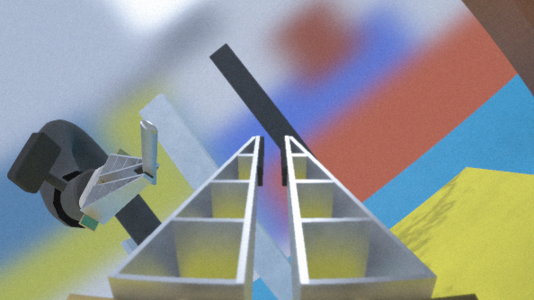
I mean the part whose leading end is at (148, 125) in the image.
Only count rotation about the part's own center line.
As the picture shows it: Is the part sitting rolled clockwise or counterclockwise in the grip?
clockwise

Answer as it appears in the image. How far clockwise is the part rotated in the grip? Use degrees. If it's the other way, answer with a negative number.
14

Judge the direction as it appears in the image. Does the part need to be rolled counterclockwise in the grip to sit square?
yes
